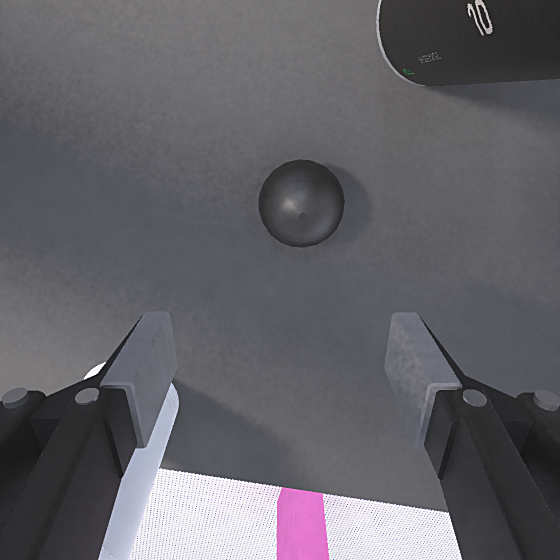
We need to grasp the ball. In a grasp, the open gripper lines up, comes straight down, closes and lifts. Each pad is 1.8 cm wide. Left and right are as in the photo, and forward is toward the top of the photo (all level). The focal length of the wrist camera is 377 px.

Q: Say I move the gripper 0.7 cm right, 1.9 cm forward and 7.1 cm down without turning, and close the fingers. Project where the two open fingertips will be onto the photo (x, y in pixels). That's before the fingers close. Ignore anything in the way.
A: (223, 215) and (368, 216)

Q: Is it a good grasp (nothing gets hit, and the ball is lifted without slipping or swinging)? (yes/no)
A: yes
